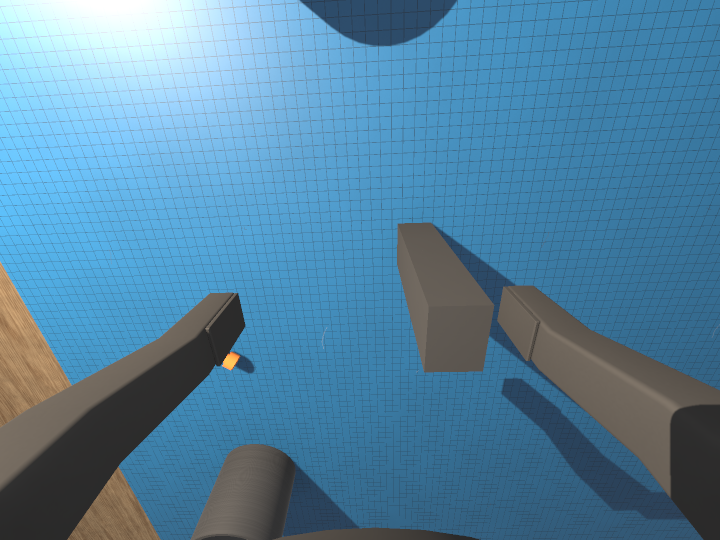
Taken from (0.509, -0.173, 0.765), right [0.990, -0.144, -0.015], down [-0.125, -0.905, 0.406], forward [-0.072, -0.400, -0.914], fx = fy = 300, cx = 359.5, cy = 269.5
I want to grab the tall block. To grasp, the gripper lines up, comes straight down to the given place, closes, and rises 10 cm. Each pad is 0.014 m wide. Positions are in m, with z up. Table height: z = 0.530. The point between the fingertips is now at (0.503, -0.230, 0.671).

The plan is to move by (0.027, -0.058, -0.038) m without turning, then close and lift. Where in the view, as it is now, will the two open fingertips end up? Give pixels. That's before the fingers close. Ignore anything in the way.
(345, 355) and (517, 352)

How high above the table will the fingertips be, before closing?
0.102 m

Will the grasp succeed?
No.
